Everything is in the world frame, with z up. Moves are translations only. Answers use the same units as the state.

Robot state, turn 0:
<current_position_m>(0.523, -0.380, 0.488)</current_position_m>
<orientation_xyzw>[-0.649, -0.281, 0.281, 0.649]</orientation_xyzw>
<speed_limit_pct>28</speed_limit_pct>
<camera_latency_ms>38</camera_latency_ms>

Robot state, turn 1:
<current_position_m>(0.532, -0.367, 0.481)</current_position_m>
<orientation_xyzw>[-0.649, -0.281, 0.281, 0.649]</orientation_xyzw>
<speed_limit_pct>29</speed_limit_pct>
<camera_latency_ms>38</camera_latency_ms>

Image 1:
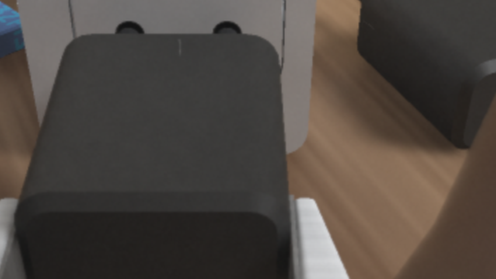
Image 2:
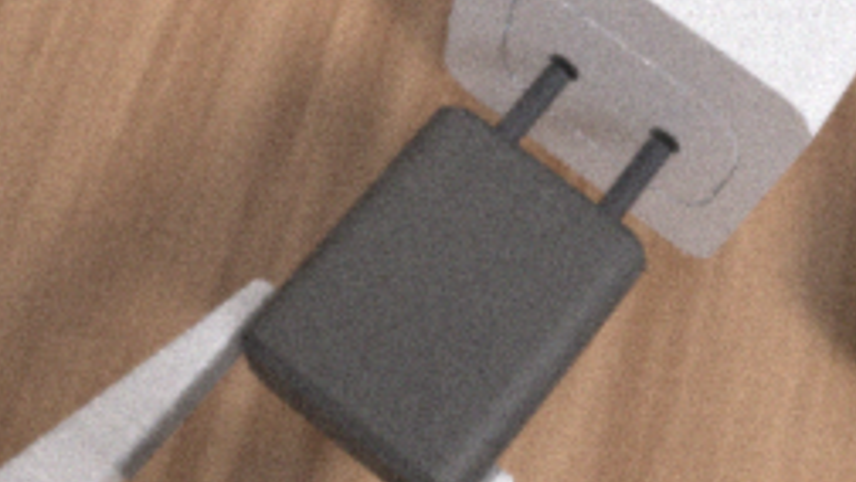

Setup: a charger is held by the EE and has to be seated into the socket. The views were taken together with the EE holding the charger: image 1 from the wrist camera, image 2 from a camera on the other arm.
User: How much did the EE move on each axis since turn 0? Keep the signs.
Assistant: (0.009, 0.013, -0.007)
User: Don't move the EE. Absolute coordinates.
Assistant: (0.532, -0.367, 0.481)
